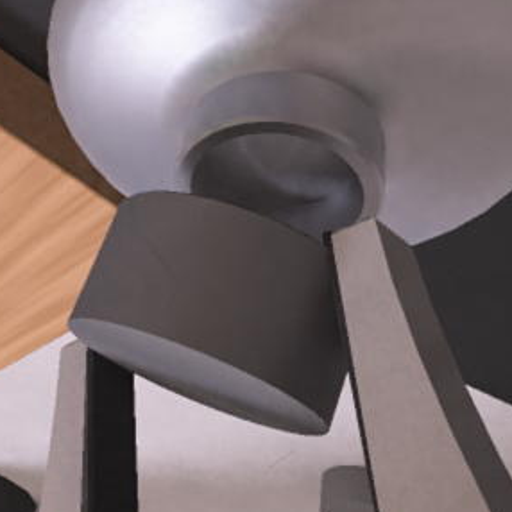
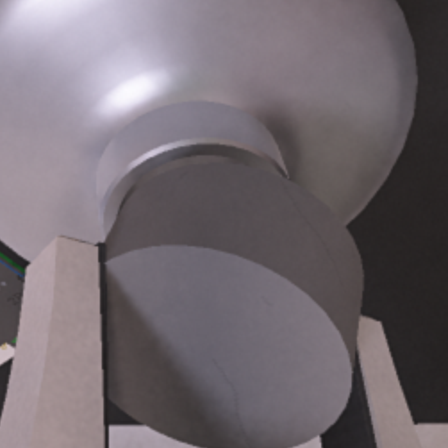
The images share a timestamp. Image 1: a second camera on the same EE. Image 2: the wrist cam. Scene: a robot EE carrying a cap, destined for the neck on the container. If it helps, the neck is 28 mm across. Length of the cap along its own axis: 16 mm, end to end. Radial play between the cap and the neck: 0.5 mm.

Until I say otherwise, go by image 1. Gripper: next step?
Swing the cap's tail end 11° to the right and 19° nearer to the camera, pivoting on its leading end. Shift the cap 3.3 mm to the right and 3.6 mm further from the camera. Then guide it straight on.
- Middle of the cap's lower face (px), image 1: (239, 255)
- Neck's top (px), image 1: (274, 195)
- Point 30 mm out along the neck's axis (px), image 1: (247, 392)
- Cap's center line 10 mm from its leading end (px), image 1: (210, 331)
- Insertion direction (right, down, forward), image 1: [0.25, -0.72, 0.64]
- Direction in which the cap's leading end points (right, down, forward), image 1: [0.40, -0.86, 0.32]
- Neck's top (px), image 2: (196, 219)
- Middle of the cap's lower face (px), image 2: (232, 267)
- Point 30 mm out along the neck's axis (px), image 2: (233, 394)
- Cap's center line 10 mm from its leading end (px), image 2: (214, 321)
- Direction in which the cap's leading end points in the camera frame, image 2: [0.34, -0.55, 0.76]
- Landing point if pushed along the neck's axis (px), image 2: (214, 195)
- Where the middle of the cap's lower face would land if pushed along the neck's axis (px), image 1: (252, 174)
